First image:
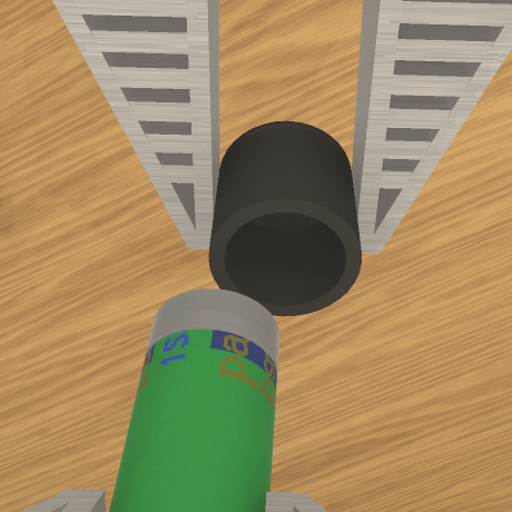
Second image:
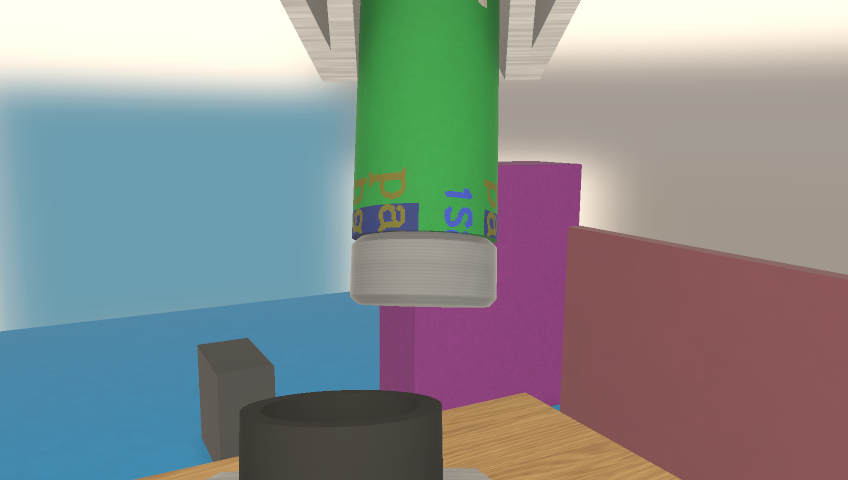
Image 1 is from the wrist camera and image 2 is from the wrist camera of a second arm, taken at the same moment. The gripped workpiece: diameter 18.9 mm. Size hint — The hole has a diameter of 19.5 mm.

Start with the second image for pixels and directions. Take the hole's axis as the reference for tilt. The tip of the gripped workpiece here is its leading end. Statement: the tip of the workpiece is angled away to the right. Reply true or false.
false

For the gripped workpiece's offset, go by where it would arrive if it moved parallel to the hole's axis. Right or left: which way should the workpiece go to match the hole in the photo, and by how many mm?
Left, 10.3 mm

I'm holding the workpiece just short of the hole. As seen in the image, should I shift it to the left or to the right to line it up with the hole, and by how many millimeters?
To the left, 10.3 mm

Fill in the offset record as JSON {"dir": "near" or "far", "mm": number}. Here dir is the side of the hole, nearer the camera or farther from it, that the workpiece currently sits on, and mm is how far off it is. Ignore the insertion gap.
{"dir": "far", "mm": 2.6}

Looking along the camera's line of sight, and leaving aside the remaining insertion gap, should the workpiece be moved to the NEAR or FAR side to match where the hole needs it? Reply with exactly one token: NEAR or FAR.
NEAR

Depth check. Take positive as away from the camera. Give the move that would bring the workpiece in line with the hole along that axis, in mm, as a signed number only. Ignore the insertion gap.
-2.6

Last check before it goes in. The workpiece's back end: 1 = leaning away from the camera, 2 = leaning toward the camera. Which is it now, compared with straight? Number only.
1

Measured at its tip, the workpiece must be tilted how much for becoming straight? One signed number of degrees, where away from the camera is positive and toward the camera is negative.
+3°
